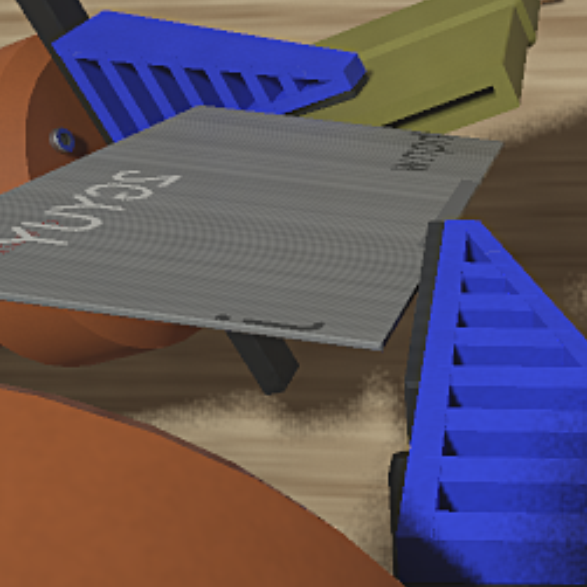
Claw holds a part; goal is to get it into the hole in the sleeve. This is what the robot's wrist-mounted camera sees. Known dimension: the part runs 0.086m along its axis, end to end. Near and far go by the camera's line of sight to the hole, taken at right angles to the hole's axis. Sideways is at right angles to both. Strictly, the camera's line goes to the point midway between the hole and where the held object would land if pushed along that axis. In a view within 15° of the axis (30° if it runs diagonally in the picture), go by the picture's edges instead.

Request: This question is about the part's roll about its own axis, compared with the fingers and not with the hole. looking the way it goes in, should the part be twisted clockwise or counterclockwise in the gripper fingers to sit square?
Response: counterclockwise
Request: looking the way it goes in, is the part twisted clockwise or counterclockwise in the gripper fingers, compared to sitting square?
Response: clockwise
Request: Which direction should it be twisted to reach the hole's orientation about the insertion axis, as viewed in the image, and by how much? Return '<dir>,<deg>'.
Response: counterclockwise,26
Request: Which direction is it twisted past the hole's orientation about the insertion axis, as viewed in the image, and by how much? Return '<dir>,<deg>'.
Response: clockwise,26
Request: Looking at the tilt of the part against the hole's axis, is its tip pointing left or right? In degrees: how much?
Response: right, 8 degrees
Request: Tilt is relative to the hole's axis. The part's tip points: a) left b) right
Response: b
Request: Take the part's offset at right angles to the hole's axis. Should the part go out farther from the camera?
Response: Yes
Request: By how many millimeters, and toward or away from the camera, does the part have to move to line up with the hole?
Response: 4.2 mm away from the camera.
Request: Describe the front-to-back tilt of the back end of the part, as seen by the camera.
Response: Leaning toward the camera
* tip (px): (350, 125)
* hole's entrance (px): (351, 143)
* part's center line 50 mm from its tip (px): (243, 205)
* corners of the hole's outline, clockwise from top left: (214, 186), (491, 85), (496, 97), (220, 196)
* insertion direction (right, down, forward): [0.04, -0.48, 0.88]
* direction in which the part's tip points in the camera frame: [0.10, -0.30, 0.95]
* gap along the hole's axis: 2.4 mm
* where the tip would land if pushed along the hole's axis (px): (352, 120)
